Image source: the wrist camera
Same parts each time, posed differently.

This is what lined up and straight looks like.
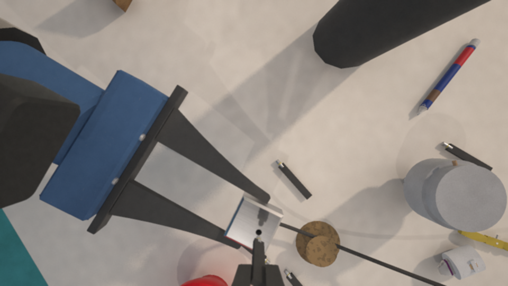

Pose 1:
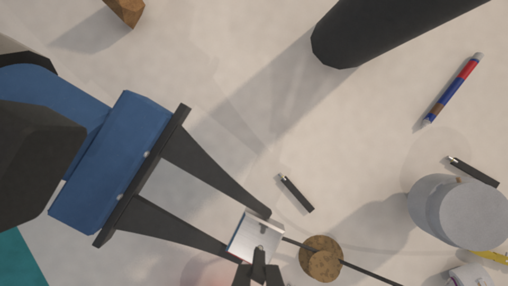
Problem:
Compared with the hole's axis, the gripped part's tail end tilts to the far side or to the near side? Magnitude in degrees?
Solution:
near side, 10°
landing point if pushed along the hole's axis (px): [260, 241]

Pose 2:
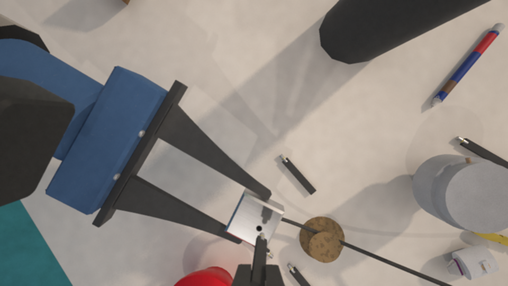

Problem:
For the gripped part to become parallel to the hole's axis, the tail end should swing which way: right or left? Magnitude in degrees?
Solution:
0°

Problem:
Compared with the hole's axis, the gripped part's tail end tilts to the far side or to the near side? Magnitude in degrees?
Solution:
far side, 1°
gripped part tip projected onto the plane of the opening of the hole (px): [262, 229]

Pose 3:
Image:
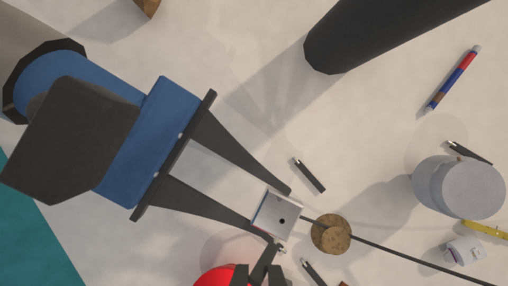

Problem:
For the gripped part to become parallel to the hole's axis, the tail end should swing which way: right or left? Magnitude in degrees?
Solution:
right, 17°

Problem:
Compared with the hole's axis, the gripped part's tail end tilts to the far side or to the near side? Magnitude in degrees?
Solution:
near side, 4°
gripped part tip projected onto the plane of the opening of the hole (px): [274, 223]

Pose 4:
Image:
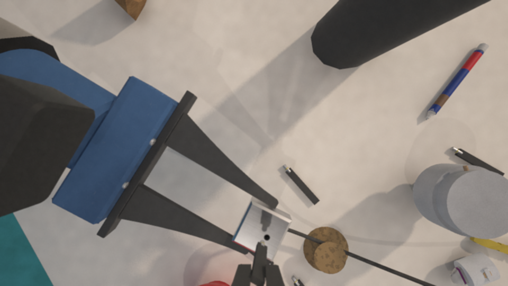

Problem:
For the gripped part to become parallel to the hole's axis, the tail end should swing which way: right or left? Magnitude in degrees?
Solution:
right, 3°

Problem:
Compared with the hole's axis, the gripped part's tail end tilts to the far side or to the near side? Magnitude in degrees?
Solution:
near side, 4°
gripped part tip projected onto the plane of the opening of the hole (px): [262, 237]
